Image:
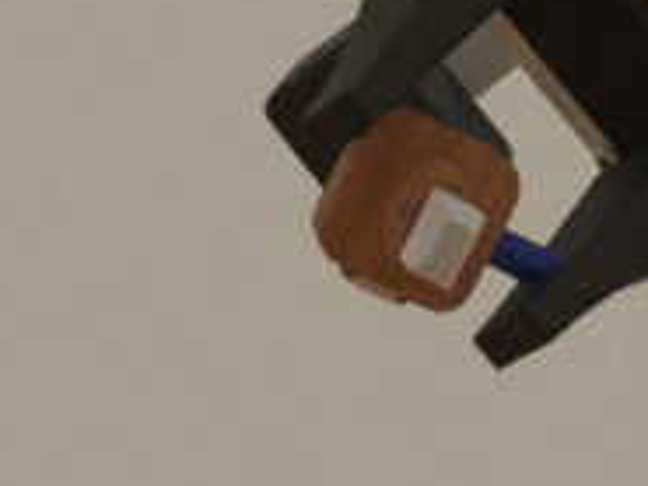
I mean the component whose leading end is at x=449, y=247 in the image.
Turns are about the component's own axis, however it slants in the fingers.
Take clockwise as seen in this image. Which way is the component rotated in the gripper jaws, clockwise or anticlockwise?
anticlockwise
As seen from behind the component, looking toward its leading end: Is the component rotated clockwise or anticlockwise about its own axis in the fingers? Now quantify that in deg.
23.4° clockwise
